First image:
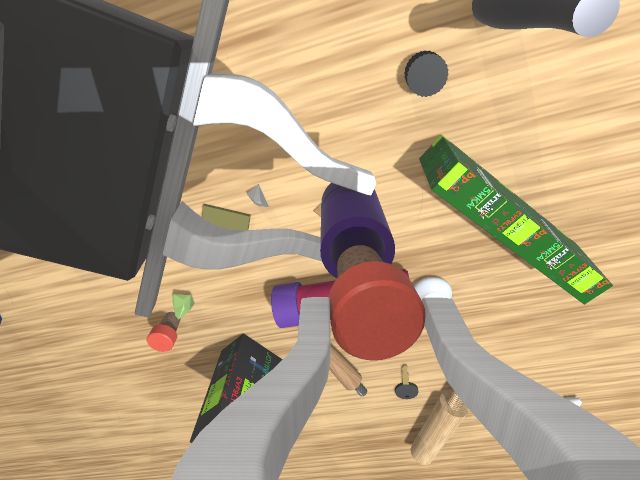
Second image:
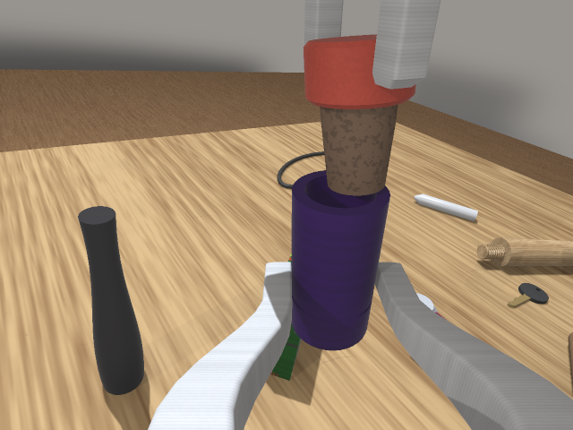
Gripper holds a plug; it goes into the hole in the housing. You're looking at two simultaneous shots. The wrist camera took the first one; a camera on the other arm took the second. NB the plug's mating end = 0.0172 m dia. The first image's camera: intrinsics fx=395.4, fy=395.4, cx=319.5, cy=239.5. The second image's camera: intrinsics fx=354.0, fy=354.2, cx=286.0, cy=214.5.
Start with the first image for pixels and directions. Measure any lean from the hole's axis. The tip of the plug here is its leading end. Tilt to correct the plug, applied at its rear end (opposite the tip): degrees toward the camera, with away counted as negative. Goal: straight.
-2°

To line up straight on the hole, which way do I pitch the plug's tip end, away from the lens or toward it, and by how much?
Toward the lens, 2°

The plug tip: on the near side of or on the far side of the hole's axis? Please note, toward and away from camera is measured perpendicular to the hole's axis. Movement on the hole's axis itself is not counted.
Far side

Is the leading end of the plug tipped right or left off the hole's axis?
Left

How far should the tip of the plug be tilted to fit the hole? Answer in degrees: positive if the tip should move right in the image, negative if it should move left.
+5°
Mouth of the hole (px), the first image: [357, 251]
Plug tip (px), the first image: [358, 265]
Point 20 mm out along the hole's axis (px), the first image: [363, 283]
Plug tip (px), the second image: [355, 183]
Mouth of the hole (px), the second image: [340, 190]
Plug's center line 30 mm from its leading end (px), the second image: [359, 54]
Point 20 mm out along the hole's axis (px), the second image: [347, 109]
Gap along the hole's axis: 0.8 mm
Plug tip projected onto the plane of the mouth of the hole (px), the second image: [355, 186]
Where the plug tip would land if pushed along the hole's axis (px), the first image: [358, 264]

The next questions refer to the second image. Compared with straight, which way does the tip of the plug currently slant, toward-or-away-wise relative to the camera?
Toward the camera

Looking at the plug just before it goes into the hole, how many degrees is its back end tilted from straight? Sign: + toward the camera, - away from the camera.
-2°
